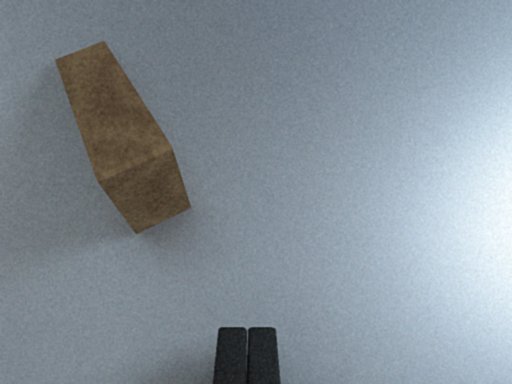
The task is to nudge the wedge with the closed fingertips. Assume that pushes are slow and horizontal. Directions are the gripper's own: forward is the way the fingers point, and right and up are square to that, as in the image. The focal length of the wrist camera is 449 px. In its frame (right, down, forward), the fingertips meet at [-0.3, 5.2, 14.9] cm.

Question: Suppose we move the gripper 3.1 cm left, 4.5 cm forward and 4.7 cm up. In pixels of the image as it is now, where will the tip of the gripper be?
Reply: [168, 172]

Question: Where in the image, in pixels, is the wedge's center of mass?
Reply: [121, 135]

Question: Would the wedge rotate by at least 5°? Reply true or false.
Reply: true

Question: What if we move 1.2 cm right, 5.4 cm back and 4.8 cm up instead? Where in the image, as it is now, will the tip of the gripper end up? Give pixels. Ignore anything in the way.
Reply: [312, 335]

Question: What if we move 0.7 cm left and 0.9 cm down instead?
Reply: [227, 371]

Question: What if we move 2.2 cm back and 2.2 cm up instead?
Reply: [247, 339]
